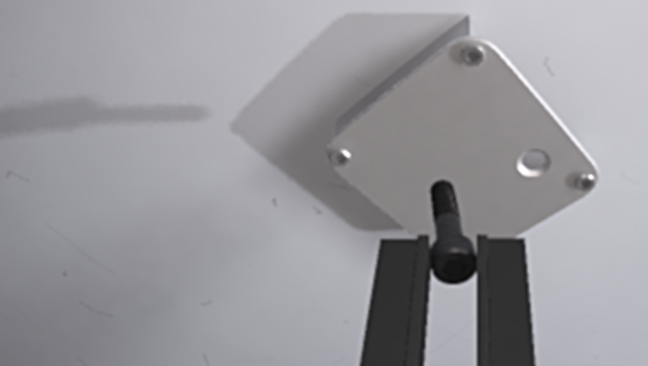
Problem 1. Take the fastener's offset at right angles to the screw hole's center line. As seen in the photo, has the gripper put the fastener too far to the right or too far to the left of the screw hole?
It has put it too far to the left.
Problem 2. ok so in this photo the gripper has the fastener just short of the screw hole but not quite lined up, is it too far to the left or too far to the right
too far to the left
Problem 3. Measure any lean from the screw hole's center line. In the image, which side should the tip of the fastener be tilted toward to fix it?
Right
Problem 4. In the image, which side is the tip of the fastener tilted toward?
Left
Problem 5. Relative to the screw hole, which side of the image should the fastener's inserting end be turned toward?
Right
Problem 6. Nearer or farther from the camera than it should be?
nearer
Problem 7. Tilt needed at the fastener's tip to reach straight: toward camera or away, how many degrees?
Toward, 7°
